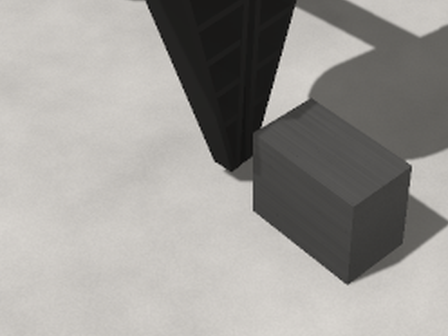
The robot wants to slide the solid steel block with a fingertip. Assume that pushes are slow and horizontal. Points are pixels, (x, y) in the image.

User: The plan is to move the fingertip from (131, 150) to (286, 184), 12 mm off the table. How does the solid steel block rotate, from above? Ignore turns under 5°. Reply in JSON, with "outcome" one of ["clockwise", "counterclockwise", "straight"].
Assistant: {"outcome": "straight"}
